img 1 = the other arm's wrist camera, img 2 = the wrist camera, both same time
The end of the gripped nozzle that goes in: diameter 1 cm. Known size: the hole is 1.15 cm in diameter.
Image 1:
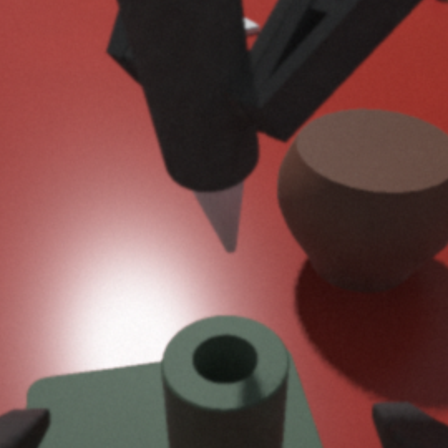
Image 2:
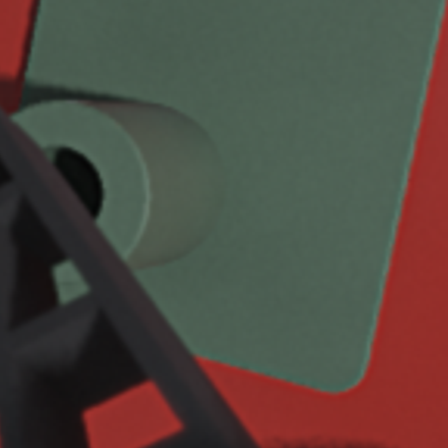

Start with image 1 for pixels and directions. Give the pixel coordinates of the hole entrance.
(225, 358)
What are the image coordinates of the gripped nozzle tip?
(230, 248)
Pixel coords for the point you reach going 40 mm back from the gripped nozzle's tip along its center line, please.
(194, 68)
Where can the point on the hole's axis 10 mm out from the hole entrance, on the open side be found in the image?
(224, 317)
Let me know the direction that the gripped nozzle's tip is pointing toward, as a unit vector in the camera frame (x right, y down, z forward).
[0.08, 0.56, 0.82]
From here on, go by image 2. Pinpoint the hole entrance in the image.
(57, 193)
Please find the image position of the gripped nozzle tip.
(105, 250)
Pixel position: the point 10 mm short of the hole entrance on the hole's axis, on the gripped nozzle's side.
(26, 196)
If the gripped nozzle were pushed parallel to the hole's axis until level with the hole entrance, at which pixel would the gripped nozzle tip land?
(146, 241)
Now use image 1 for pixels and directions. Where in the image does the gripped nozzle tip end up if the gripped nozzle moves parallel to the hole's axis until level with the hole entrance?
(230, 310)
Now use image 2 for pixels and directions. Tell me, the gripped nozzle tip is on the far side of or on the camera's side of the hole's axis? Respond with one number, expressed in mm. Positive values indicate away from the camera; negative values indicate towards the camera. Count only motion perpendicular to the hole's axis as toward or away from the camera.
-9.7
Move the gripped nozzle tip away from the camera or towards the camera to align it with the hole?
away
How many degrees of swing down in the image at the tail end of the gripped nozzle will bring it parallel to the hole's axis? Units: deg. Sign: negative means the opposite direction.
14
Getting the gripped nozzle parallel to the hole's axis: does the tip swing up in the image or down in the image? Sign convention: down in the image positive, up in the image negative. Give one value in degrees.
-14
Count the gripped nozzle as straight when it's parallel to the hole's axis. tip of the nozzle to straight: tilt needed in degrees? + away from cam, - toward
+11°
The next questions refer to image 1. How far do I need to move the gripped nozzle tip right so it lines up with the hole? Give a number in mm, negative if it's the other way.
-1.1
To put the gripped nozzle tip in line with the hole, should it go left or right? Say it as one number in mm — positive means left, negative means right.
1.1
